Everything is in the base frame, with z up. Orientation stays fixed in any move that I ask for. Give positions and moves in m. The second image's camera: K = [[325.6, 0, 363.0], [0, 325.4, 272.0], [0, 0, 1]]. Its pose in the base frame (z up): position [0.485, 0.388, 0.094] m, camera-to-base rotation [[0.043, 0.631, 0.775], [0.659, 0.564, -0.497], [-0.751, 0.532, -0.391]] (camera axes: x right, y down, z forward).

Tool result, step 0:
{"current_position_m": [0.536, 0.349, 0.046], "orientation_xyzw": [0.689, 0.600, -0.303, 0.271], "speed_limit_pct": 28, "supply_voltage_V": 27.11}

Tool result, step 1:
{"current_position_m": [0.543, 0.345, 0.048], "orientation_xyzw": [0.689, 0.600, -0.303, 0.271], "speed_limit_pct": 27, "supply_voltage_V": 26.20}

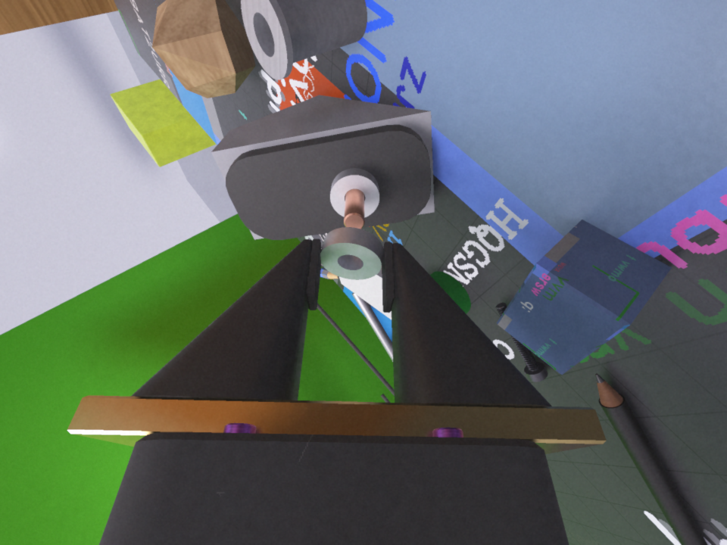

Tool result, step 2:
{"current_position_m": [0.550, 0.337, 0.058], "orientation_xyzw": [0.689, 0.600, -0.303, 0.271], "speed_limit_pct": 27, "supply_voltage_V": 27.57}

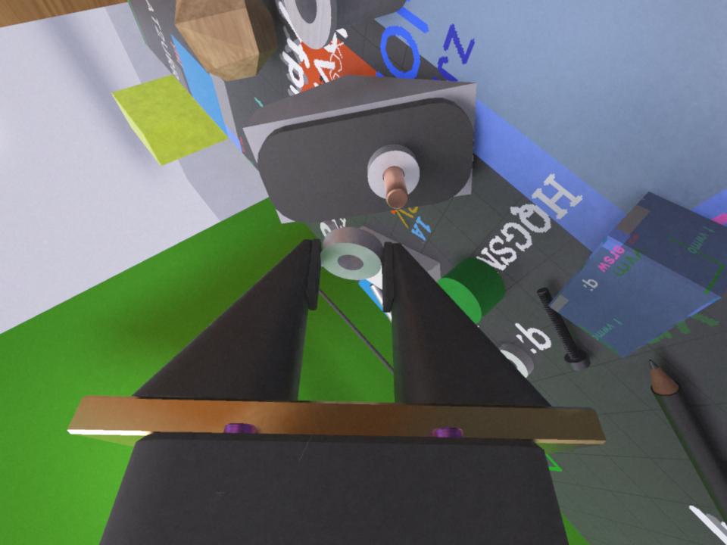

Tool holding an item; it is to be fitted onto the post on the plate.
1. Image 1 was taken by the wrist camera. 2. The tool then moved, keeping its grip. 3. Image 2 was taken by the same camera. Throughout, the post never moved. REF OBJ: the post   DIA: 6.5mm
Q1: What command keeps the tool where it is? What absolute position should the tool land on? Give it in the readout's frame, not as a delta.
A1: [0.550, 0.337, 0.058]

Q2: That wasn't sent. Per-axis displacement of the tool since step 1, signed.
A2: [0.007, -0.008, 0.010]
